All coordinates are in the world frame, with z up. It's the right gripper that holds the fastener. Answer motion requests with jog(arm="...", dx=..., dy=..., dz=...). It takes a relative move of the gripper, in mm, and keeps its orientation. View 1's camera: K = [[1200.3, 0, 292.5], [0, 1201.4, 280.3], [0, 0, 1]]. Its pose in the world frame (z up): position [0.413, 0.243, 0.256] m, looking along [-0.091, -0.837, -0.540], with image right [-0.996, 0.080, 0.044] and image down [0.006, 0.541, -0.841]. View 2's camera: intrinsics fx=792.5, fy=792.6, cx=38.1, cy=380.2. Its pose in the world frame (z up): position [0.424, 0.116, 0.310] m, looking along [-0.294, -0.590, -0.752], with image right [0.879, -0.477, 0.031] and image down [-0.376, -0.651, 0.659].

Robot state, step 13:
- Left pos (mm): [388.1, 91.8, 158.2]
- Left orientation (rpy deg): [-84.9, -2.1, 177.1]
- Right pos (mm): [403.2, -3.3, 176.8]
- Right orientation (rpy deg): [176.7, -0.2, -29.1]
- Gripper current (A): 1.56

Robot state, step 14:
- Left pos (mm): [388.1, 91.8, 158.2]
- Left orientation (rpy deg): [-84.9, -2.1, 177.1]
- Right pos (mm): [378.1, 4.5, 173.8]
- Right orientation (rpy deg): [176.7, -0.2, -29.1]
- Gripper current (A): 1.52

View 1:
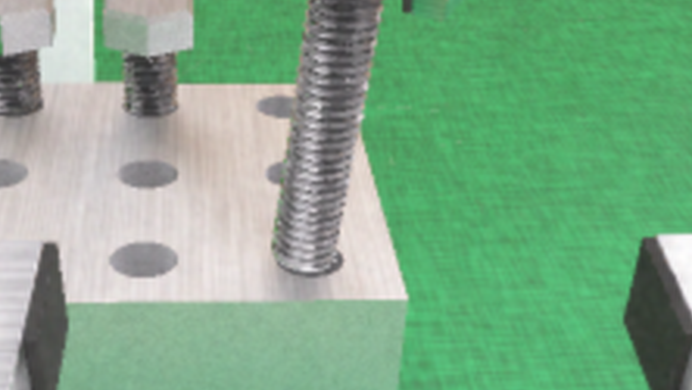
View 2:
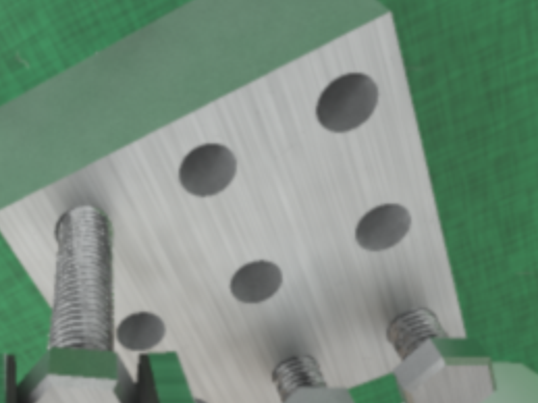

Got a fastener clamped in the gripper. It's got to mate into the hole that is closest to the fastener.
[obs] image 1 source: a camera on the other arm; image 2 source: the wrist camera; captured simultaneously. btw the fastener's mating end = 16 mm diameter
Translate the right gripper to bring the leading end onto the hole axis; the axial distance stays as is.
jog(arm="right", dx=-1.9, dy=-1.2, dz=0.0)
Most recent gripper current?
1.52 A
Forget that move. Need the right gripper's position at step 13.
[403.2, -3.3, 176.8]
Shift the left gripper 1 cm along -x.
jog(arm="left", dx=-10.0, dy=0.0, dz=0.0)
